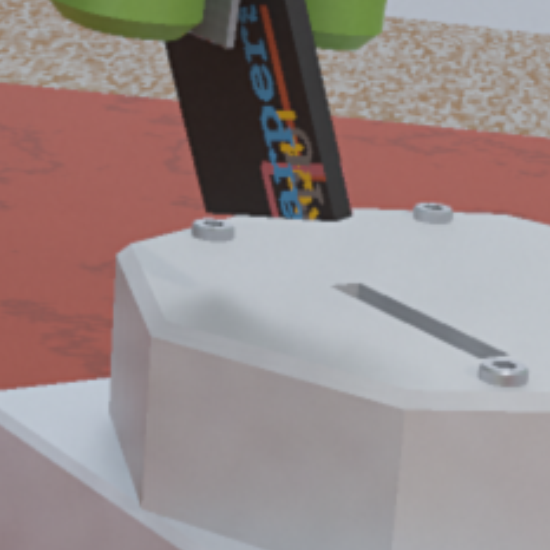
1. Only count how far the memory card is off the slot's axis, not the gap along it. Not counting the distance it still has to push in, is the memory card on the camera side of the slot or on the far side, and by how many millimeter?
On the camera side, 1.6 mm.

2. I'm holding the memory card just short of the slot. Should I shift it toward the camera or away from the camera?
I should shift it away from the camera.

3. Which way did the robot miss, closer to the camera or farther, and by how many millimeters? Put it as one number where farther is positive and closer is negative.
-1.6 mm

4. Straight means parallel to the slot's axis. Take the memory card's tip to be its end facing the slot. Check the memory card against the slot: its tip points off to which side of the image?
Right

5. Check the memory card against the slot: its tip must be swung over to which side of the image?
Left

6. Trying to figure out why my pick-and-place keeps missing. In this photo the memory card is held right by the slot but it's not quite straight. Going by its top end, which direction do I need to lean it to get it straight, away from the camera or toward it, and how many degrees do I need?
Toward the camera, 3°

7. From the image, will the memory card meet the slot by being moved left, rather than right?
No

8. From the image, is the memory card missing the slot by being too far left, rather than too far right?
Yes
